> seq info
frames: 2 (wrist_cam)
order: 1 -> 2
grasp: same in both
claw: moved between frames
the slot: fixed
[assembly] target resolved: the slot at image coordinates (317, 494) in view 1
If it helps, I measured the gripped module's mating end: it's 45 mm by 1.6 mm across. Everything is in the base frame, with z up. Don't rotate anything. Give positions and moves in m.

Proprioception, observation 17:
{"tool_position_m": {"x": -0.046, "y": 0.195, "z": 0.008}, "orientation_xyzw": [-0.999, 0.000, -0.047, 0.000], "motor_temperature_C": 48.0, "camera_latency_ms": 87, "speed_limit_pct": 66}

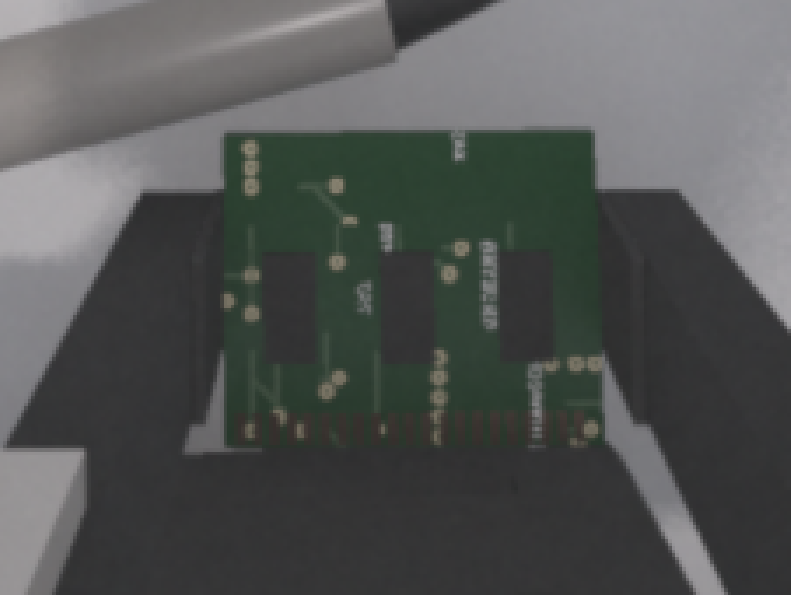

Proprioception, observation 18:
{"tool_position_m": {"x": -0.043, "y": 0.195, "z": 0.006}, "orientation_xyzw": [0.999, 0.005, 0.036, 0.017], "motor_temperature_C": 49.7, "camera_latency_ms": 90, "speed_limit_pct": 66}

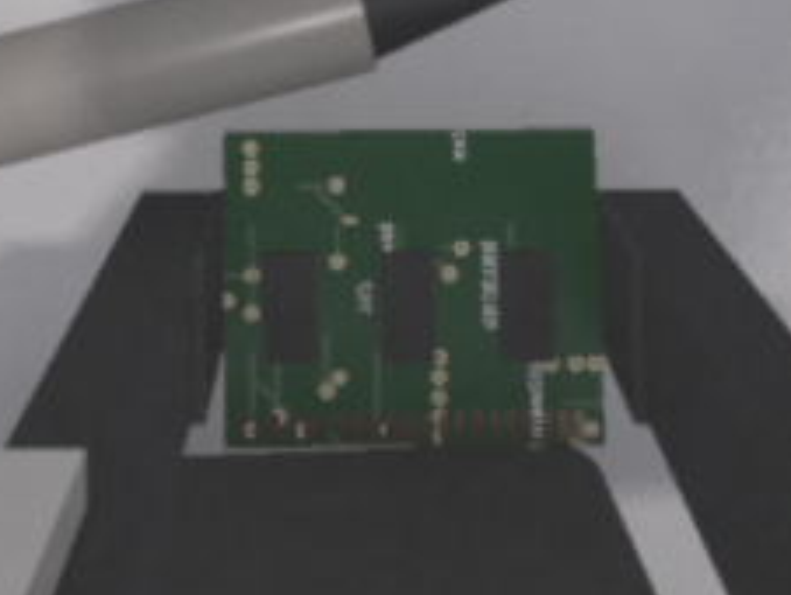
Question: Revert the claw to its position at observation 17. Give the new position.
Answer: {"x": -0.046, "y": 0.195, "z": 0.008}
